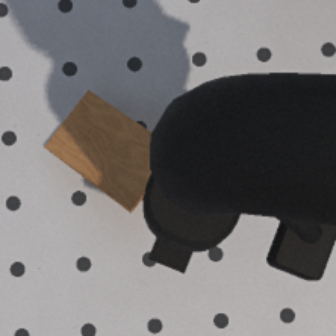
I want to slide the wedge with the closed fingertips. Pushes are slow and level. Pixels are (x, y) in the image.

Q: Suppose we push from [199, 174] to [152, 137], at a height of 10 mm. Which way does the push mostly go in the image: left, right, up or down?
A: left

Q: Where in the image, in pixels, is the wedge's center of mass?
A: [121, 158]

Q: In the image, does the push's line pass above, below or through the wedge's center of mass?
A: Above it

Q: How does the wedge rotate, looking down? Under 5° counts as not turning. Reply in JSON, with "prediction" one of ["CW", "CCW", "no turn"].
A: {"prediction": "CCW"}
